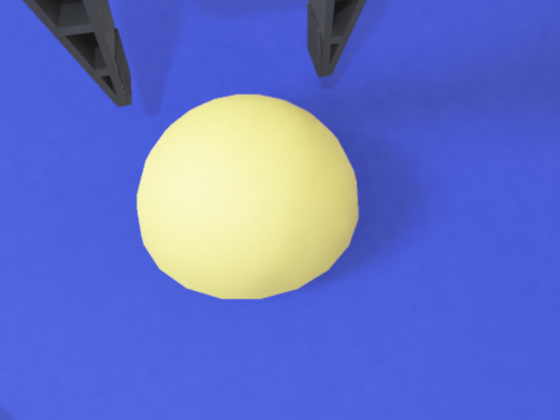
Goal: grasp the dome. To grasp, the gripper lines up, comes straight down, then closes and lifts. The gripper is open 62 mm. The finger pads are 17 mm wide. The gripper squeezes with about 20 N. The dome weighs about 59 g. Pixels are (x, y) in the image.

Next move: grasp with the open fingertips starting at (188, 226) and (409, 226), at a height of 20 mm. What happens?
A finger hits the dome on the way in.
